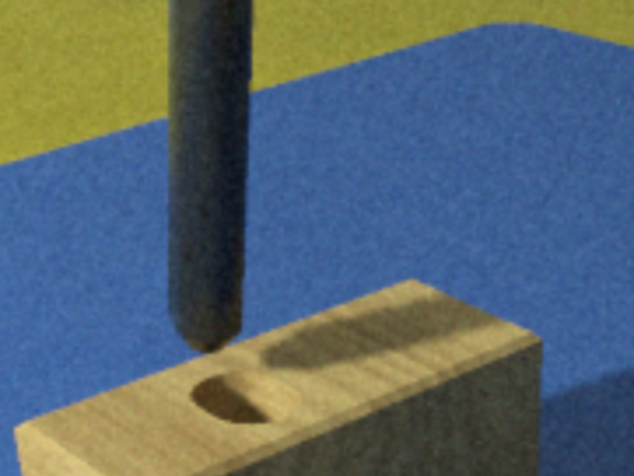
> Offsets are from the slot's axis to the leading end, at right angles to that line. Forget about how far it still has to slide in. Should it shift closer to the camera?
Yes
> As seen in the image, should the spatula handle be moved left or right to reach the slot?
Right
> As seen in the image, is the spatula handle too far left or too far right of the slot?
Too far left
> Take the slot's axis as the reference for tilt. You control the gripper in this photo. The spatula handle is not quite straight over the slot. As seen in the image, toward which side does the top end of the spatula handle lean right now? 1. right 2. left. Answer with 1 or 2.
1
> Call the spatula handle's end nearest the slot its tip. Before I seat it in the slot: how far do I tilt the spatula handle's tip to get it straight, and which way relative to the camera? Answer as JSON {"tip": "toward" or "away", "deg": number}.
{"tip": "toward", "deg": 7.6}
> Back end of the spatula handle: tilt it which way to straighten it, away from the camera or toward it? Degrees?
Away from the camera, 7.6°
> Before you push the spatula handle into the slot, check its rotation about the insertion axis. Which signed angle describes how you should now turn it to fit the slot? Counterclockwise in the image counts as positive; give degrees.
+23.3°
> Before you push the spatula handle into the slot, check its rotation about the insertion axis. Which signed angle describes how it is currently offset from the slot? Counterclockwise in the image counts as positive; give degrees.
-23.3°
